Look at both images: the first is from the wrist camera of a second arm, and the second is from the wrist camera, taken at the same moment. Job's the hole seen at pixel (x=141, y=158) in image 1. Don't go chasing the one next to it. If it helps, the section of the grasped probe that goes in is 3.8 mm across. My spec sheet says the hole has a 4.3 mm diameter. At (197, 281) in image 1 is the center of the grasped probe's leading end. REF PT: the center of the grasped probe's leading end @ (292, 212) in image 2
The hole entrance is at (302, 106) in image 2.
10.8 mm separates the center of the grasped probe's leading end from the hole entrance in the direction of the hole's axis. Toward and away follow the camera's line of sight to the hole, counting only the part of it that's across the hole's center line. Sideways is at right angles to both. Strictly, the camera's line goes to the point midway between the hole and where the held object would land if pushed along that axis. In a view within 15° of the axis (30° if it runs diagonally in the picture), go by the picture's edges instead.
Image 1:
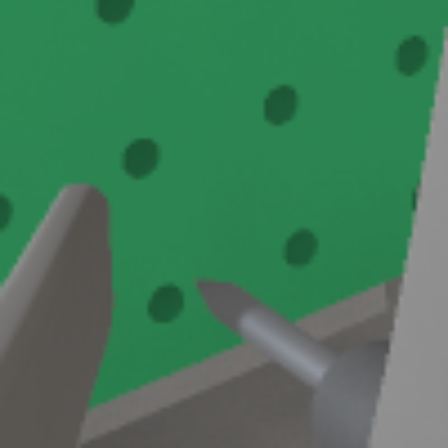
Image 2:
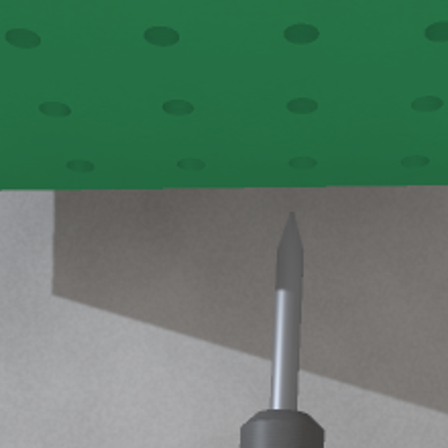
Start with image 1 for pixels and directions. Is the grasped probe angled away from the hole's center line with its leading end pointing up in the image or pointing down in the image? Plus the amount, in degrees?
1° up

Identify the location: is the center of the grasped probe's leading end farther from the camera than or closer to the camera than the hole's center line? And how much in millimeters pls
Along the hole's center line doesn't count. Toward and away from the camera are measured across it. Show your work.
Image 1: leading end at (197, 281), hole at (141, 158)
Image 2: leading end at (292, 212), hole at (302, 106)
Let g be the gap along the axis, d the offset away from image 1's camera, and s the offset downward in image 1
s ≈ 7.4 mm
In image 1 it looks 10.9 mm out along the axis: 0.58 g + 0.82 d - 0.02 s = 10.9
In image 2 it looks 14.0 mm out along the axis: 0.88 g + 0.35 d + 0.32 s = 14.0
Solving: g = 10.9 mm, d = 5.7 mm
=> 5.7 mm farther

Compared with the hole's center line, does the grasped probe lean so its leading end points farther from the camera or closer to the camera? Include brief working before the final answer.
If it were straight, the grasped probe would be seen about 38° from end-on
It's seen about 35° from end-on
Its tail end leans 38 - 35 = 3° closer to the camera, so its leading end points farther from the camera
=> Farther
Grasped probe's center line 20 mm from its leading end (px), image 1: (301, 354)
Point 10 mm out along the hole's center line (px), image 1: (192, 188)
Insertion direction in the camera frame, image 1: [-0.59, -0.33, 0.74]
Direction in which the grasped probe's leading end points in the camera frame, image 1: [-0.55, -0.33, 0.76]
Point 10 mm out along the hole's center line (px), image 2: (302, 177)
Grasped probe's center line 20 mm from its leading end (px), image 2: (286, 348)
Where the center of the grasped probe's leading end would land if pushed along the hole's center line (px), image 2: (292, 139)
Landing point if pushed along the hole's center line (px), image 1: (142, 246)
